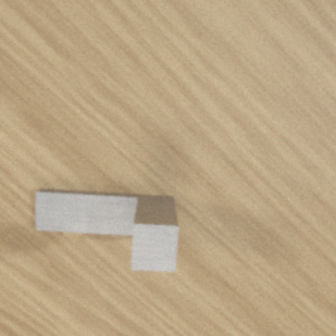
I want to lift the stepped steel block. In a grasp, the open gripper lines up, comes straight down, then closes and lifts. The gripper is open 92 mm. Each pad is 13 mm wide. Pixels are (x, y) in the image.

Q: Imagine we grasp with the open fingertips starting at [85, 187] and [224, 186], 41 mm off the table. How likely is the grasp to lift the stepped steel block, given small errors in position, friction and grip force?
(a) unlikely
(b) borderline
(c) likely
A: a
